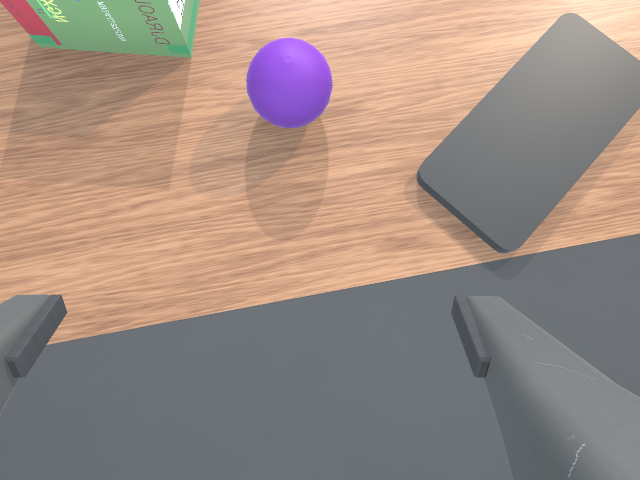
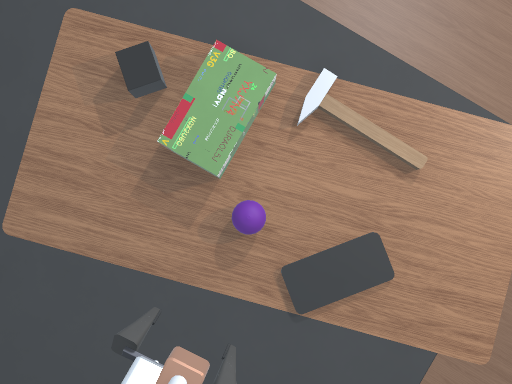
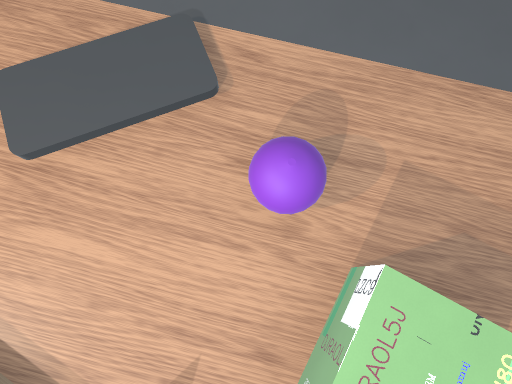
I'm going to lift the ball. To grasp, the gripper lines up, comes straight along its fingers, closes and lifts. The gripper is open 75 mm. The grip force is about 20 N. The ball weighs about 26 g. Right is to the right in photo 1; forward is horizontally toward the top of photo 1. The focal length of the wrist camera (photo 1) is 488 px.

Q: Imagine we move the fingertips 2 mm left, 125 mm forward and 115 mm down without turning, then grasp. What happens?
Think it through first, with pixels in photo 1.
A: Open fingertips: [208, 65] and [364, 66]
Their height above the table: 36 mm
Way in: clear.
The fingers overlap it by 11 mm from their tips.
They meet a corner or a slope.
That's too steep for friction to hold.
Answer: It slips out of the fingers as they lift.
